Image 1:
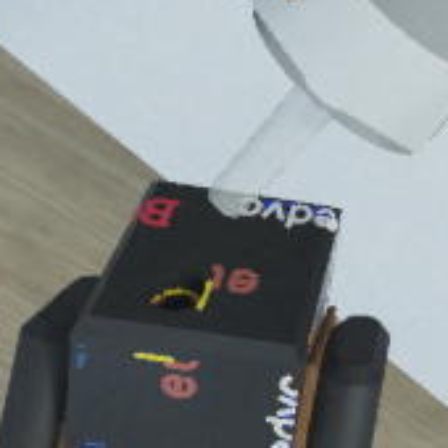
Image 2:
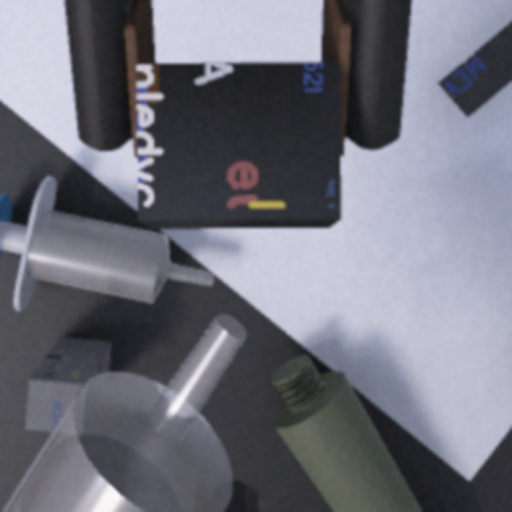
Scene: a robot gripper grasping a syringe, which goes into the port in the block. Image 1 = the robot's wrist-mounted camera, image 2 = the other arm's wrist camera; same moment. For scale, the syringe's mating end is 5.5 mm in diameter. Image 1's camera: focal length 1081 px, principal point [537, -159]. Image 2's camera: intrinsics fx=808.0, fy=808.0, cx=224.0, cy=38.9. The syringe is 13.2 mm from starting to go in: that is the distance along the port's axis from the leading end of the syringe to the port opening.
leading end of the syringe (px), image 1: [224, 200]
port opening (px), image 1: [177, 289]
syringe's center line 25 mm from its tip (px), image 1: [380, 29]
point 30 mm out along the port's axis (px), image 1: [197, 56]
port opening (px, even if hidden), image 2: [264, 220]
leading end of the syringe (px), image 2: [231, 326]
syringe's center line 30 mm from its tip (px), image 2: [114, 502]
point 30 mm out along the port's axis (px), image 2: [266, 460]
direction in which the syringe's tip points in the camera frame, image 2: [0.52, -0.84, -0.17]
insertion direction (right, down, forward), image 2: [-0.01, -1.00, 0.03]
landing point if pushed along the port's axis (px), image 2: [230, 220]
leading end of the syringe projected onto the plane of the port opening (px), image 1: [214, 297]

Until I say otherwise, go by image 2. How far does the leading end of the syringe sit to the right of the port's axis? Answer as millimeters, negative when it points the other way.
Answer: -4.2

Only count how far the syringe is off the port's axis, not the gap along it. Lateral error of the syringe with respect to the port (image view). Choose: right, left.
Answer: Left

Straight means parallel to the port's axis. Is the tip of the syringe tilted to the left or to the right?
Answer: The tip is tilted to the right.

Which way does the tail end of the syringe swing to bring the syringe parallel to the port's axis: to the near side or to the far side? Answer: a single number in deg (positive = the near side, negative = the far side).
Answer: 12

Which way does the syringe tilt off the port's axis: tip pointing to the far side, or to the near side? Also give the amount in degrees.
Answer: near side, 12°

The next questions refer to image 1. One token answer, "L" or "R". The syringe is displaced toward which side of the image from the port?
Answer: R

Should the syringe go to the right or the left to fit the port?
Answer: It should go to the left.
